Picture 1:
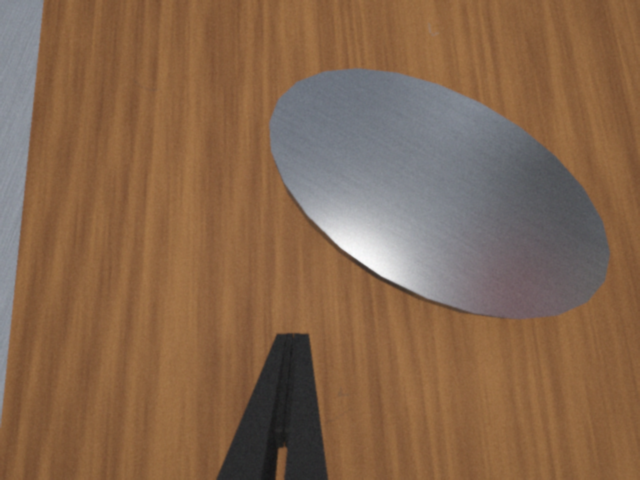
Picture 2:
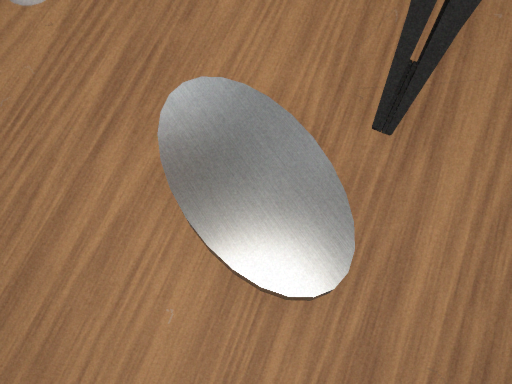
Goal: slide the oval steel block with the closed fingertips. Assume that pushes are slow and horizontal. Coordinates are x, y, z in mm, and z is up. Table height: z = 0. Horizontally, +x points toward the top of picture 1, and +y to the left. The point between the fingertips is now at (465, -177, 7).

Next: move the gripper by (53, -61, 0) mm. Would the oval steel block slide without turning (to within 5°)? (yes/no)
no

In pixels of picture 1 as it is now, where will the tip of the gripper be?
(467, 184)

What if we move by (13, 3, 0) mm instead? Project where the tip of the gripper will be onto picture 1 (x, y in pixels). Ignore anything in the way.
(285, 300)
